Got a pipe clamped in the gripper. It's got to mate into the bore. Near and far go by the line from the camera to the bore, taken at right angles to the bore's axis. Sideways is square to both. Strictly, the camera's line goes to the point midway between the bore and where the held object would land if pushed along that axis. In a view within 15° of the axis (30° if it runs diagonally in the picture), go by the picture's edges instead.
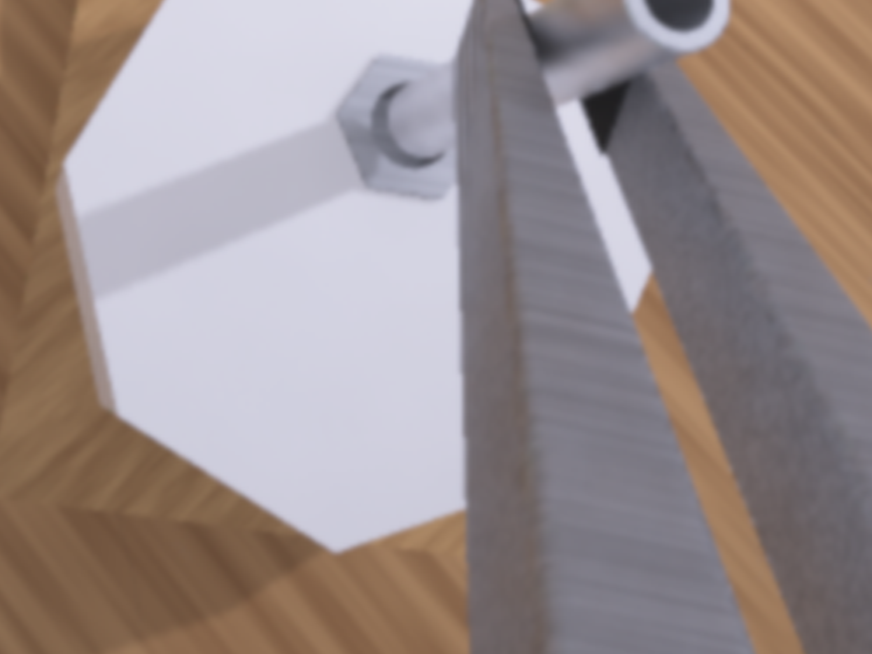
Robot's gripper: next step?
It's lined up and straight, so push it straight in.
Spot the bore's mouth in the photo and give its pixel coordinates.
(411, 124)
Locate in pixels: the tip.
(423, 119)
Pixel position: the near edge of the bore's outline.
(375, 144)
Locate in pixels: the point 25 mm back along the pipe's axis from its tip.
(474, 94)
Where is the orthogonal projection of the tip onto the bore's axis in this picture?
(427, 116)
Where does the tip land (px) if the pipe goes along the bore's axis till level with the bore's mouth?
(408, 127)
